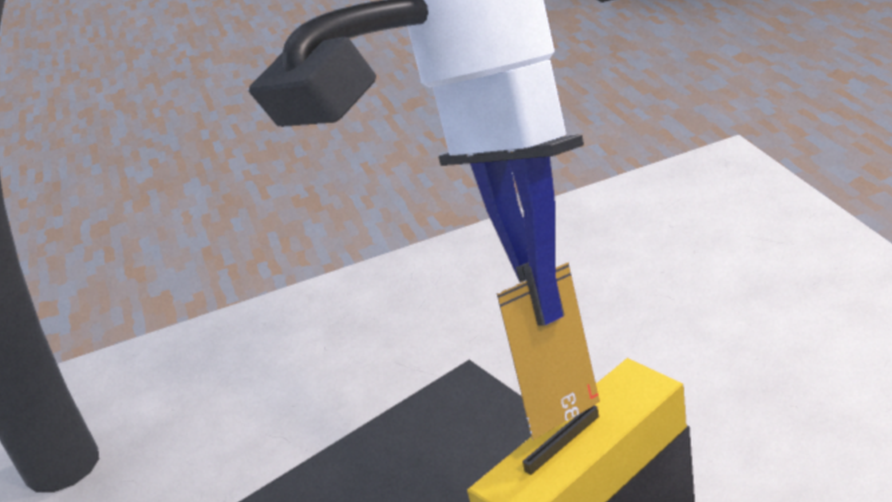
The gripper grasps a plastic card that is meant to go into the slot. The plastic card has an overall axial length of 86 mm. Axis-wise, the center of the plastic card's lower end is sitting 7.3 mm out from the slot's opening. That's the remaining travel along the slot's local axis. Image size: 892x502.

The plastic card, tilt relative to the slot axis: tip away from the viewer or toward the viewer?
Toward
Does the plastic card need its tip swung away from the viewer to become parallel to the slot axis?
Yes
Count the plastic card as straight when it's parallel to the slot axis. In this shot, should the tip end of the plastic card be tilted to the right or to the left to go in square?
It should be tilted to the left.
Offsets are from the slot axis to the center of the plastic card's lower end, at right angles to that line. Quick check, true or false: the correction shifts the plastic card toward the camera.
True
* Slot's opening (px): (560, 433)
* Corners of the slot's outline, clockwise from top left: (526, 460), (590, 406), (593, 407), (529, 462)
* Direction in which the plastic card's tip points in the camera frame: [0.22, 0.93, 0.28]
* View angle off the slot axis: 47.1°
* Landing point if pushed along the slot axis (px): (568, 429)
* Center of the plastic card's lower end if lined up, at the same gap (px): (559, 424)
